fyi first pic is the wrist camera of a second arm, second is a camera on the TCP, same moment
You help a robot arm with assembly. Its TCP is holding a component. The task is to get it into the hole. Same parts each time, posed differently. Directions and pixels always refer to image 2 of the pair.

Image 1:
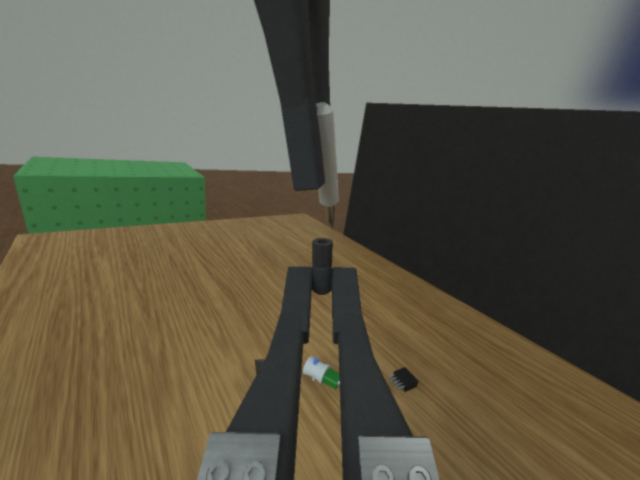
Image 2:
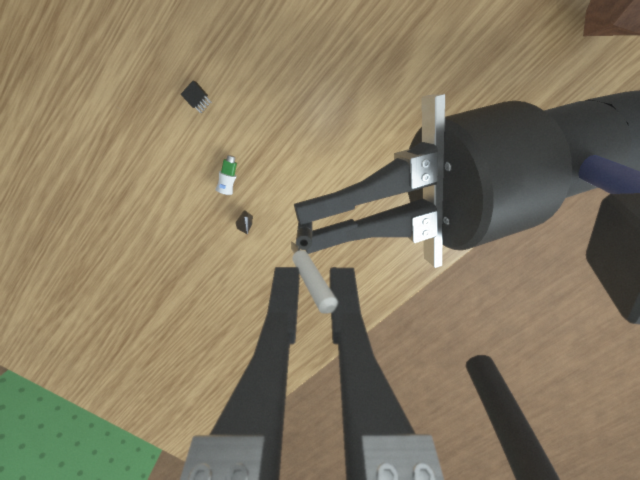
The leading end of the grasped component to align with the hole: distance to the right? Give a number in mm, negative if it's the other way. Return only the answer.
6.5

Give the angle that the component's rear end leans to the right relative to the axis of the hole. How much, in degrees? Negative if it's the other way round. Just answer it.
21

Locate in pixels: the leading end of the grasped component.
[291, 241]

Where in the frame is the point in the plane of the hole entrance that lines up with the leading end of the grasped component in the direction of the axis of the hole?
[291, 238]

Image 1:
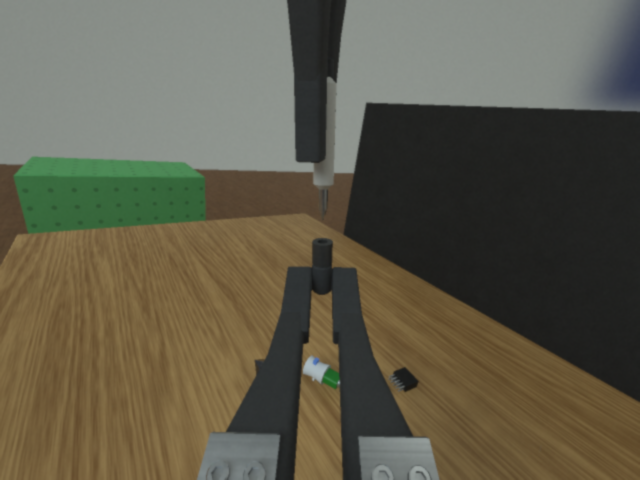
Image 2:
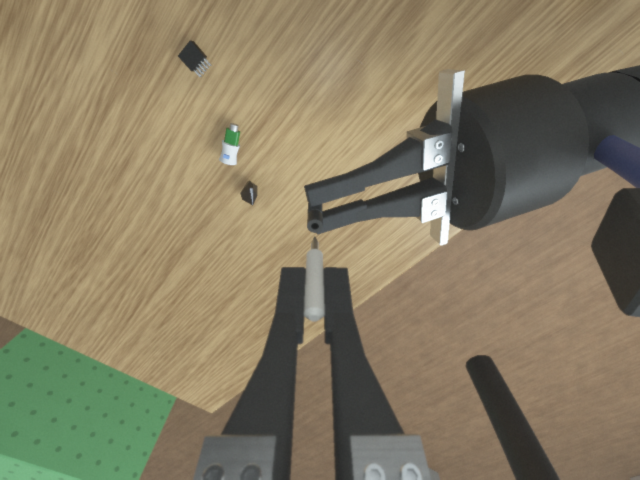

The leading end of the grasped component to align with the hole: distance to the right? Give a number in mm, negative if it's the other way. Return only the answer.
0.0

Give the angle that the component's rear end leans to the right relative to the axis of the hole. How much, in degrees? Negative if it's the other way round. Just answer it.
0

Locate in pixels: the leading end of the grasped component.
[314, 236]

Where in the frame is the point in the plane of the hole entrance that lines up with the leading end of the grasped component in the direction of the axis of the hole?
[314, 226]
